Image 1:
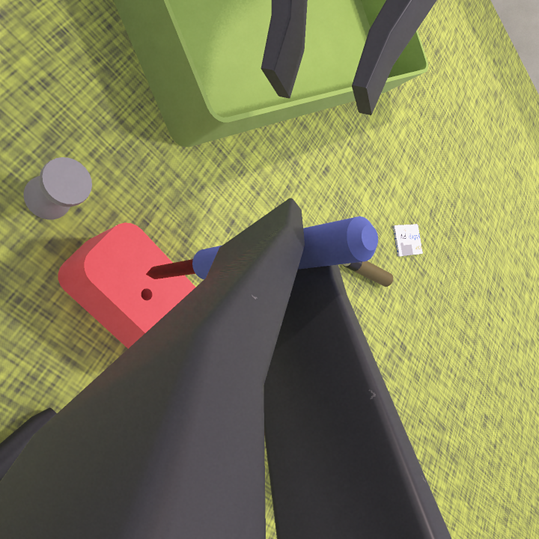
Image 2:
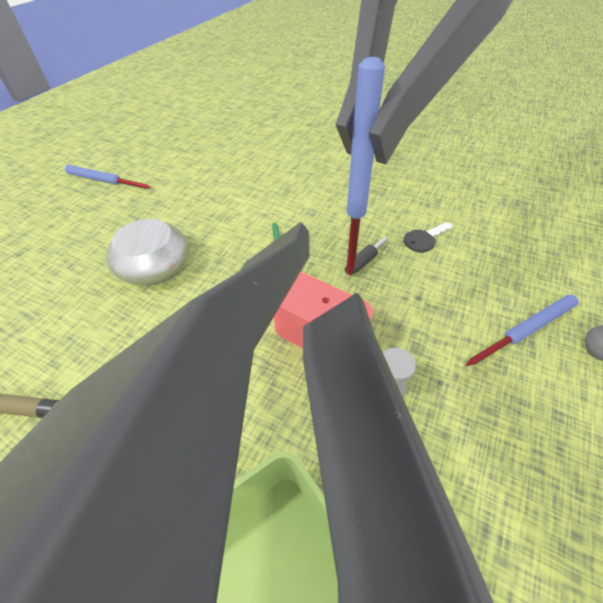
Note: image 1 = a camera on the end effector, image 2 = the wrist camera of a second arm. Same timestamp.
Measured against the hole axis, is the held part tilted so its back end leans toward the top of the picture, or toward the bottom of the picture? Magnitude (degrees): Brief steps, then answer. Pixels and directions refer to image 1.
Tip at (146, 274)
50 mm back along its center line: (225, 261)
If it were straight, that would be at (226, 251)
The difference has a component of 9.3 px toward the bottom of the picture
At about 3.59 px/mm, that's 9.3 / 3.59 = 2.6 mm
Its back end leans asin(2.6 / 50) = 3° that way, so its tip points toward the top of the picture
So: Down, 3°
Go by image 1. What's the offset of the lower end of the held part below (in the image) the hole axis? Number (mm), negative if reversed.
-7.5
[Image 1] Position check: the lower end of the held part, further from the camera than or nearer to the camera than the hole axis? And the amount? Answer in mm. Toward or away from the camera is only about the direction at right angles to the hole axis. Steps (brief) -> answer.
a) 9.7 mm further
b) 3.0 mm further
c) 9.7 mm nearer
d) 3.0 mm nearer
Image 1: tip at (146, 274), hole at (146, 294)
Image 2: tip at (349, 275), hole at (325, 300)
Let g be the gap along the axis, d the offset away from image 1's camera, and s the offset downward in image 1
s ≈ -7.5 mm
In image 1 it looks 1.5 mm out along the axis: 0.44 g + 0.9 d + 0.04 s = 1.5
In image 2 it looks 13.8 mm out along the axis: 0.64 g - 0.37 d + 0.67 s = 13.8
Solving: g = 23.8 mm, d = -9.7 mm
So: c
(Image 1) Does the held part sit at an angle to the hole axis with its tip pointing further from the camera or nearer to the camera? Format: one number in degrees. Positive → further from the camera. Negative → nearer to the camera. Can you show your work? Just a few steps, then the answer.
Tip at (146, 274)
50 mm back along its center line: (225, 261)
If it were straight, that would be at (226, 251)
The difference has a component of 3.6 px nearer to the camera
At about 2.91 px/mm, that's 3.6 / 2.91 = 1.2 mm
Its back end leans asin(1.2 / 50) = 1° that way, so its tip points further from the camera
So: 1
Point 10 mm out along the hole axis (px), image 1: (158, 292)
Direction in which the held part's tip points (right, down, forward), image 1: [-0.63, 0.08, 0.77]
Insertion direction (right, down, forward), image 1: [-0.64, 0.13, 0.76]
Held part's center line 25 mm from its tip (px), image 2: (353, 238)
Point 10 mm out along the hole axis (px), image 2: (326, 289)
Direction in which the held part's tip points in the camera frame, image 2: [0.02, 0.69, 0.72]
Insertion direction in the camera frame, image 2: [0.02, 0.65, 0.76]
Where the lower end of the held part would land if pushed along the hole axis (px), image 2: (346, 303)
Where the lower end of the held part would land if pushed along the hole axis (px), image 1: (120, 281)
